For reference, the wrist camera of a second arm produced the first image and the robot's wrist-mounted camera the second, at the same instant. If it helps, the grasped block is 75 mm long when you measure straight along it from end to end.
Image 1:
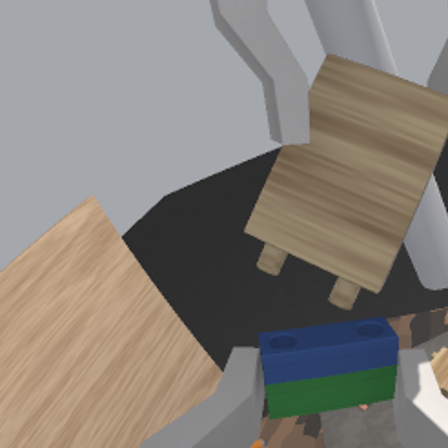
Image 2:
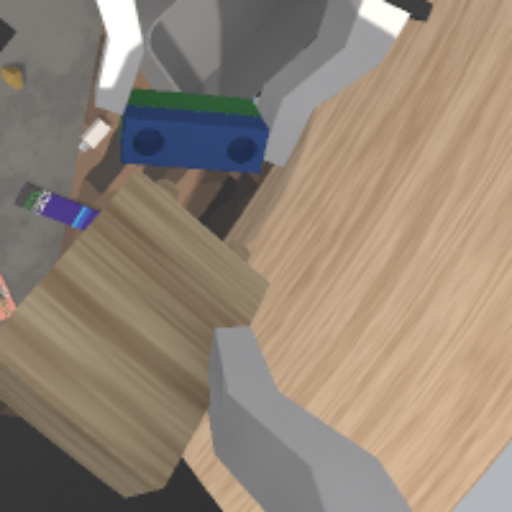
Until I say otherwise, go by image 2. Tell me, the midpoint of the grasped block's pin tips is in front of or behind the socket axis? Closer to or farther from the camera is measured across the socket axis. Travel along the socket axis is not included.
Behind

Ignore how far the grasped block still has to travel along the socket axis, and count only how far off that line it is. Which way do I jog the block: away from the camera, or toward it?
toward
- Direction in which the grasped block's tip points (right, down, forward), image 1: [-0.41, 0.91, -0.01]
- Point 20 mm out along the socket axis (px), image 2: [206, 183]
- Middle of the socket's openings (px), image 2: [195, 147]
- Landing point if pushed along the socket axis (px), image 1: [303, 308]
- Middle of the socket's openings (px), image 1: [327, 335]
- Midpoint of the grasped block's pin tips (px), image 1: [302, 288]
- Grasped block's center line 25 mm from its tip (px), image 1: [333, 217]
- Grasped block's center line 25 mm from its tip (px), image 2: [164, 278]

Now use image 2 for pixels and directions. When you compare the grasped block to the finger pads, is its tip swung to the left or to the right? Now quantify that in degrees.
29.7° right

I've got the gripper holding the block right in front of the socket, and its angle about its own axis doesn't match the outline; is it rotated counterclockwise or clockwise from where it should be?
It's rotated 27.2° clockwise from where it should be.
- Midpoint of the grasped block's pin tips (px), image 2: [202, 220]
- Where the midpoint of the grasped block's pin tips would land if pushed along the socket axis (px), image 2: [199, 206]
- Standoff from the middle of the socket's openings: 8 mm

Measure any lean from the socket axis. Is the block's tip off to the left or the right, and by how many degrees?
The right, 30.8°

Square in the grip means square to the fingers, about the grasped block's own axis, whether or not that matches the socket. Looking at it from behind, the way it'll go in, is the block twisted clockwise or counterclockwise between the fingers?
clockwise

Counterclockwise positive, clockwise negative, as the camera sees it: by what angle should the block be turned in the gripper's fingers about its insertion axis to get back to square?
29.4°
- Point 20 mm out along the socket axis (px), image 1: [324, 273]

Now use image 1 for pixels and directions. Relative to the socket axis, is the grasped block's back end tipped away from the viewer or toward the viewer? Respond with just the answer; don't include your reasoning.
Away

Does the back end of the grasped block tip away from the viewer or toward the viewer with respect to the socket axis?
Away
